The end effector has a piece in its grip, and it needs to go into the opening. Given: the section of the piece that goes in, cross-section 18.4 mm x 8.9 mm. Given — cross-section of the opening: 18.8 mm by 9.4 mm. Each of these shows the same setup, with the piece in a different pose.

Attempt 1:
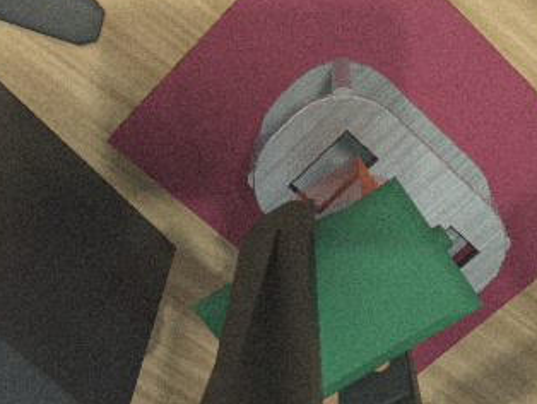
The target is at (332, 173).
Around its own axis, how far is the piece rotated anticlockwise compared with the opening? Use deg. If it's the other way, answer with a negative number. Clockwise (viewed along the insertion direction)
-11

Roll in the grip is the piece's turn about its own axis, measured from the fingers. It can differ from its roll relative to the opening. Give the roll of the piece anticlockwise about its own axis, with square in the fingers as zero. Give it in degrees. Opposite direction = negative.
0

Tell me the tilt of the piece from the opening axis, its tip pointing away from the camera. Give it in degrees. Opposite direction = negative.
+6
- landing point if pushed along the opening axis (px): (334, 179)

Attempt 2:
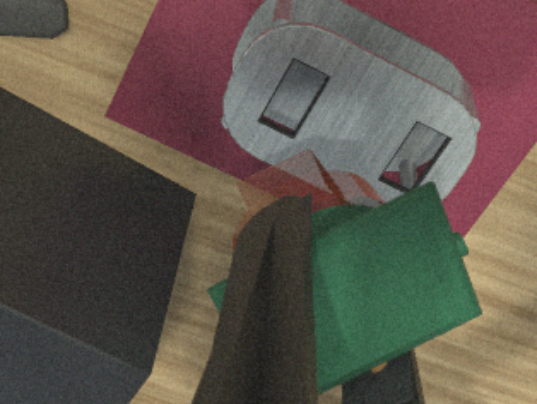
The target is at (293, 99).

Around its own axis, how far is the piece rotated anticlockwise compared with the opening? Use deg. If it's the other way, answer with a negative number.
-41

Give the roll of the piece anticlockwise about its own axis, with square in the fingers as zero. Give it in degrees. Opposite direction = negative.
-14

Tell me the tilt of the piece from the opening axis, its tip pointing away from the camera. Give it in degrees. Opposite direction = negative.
+12
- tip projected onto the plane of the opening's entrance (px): (286, 120)

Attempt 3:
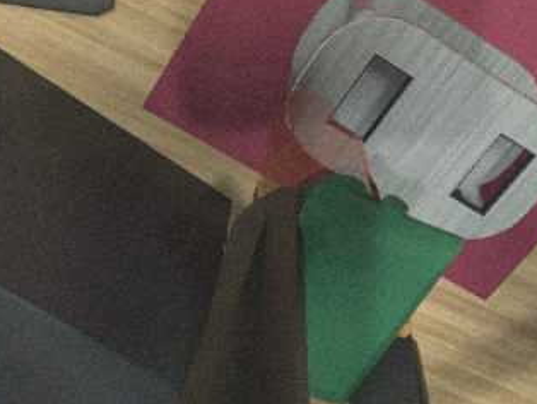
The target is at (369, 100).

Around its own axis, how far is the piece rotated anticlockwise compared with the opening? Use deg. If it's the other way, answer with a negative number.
+5

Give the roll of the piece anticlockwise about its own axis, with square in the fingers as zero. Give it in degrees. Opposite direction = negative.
+27

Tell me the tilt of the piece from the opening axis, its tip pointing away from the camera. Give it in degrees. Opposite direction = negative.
-5
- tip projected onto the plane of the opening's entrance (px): (296, 110)

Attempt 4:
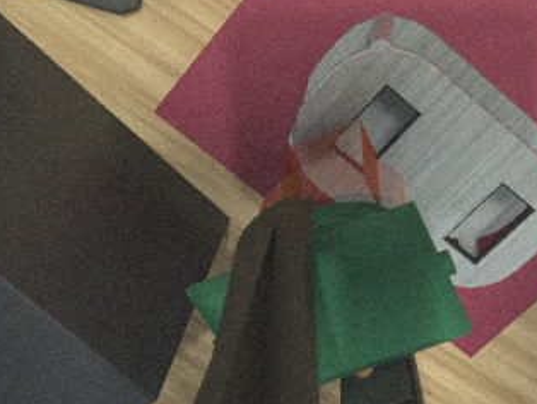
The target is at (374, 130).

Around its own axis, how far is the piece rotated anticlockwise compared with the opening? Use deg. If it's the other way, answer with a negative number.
-26

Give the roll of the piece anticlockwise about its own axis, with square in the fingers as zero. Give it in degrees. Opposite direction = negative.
-10

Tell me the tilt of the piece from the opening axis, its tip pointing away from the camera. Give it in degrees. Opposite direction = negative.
-3
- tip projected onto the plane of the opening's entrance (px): (331, 143)

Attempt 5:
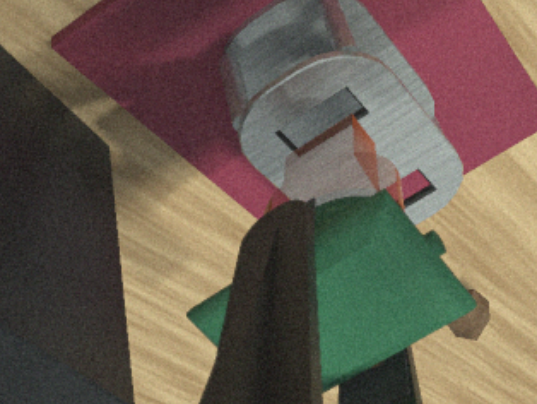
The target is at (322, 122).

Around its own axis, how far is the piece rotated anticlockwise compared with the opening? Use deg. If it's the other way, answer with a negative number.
+2

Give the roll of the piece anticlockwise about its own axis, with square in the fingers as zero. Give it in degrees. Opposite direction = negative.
+2

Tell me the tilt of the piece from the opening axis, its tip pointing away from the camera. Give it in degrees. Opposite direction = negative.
+19
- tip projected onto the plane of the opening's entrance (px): (321, 123)

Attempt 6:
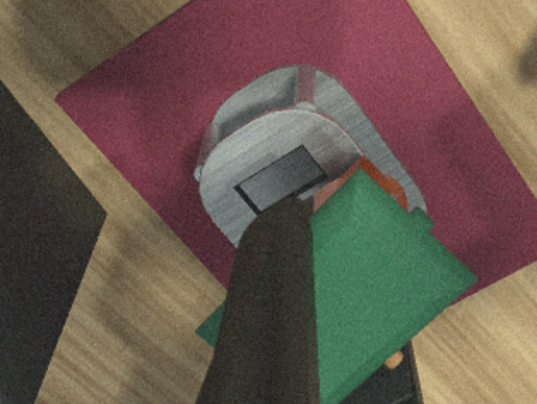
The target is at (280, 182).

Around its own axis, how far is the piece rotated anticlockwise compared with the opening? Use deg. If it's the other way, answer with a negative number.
+13

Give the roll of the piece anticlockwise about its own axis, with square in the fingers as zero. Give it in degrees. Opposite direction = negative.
+12

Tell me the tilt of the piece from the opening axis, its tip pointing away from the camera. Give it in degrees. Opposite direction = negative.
+11
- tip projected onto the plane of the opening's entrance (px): (348, 184)

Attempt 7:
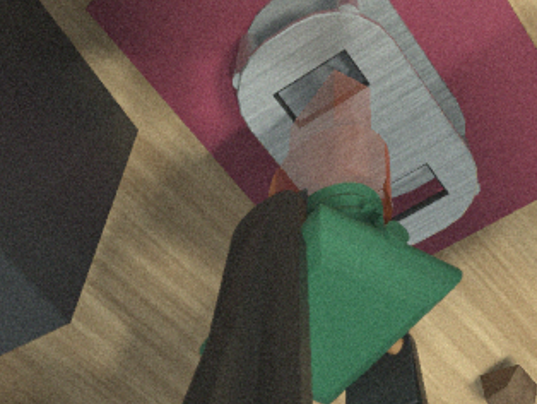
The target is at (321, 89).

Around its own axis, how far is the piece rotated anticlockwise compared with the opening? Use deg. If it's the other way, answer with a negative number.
+24

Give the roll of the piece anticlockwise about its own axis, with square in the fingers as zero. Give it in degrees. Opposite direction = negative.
+23

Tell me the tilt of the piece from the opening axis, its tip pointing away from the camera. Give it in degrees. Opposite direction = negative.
-9
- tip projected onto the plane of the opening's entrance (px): (329, 84)

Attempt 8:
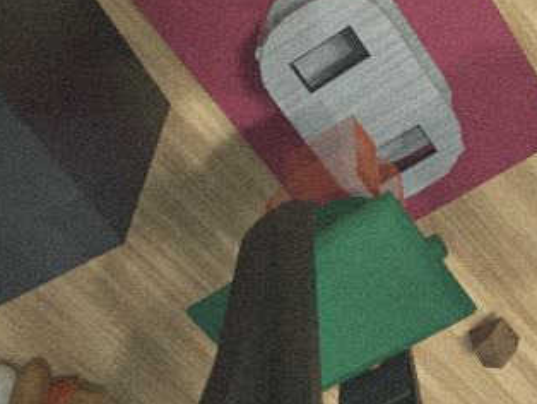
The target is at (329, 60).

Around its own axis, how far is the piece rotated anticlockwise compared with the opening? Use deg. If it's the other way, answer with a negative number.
0

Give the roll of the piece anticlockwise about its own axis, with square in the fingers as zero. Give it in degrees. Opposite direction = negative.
0

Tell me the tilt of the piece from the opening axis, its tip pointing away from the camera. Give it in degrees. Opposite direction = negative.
0
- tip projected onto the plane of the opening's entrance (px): (329, 60)
